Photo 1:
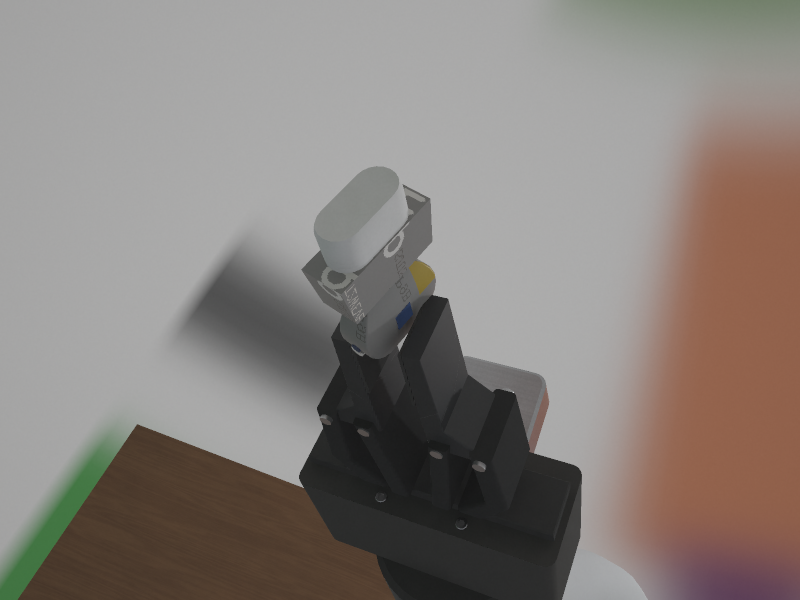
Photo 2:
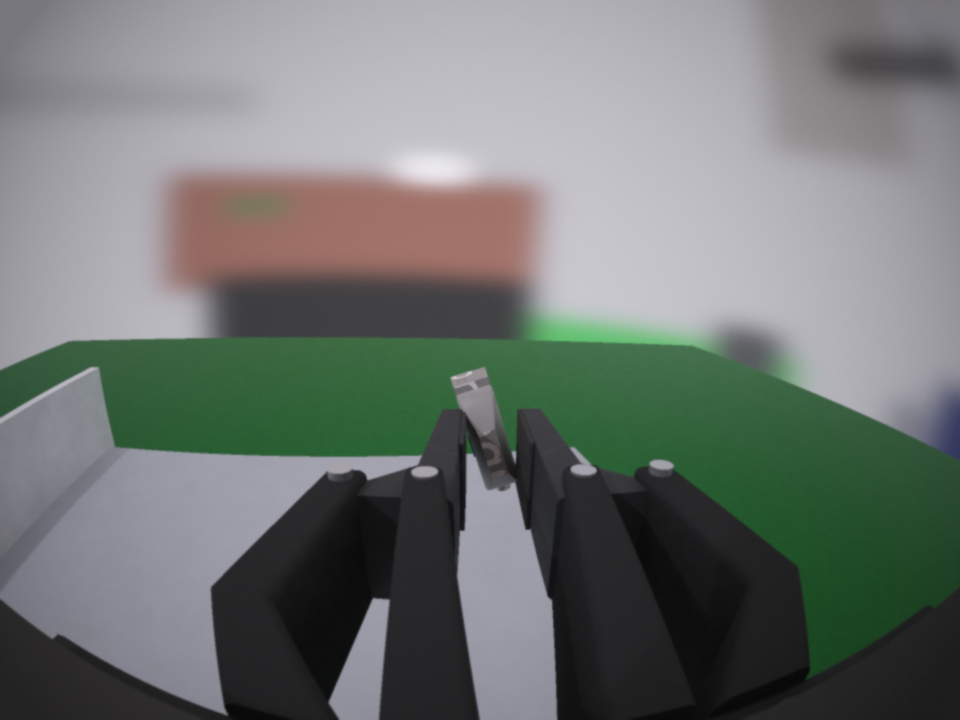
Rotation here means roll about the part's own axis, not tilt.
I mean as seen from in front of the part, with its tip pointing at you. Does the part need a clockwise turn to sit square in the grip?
No
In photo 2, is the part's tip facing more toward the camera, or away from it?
Away
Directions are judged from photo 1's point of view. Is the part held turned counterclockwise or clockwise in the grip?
Clockwise
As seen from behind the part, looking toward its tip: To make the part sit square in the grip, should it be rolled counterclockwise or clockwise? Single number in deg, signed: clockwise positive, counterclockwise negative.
17
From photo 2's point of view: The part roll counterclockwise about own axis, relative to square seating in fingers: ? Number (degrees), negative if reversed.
17
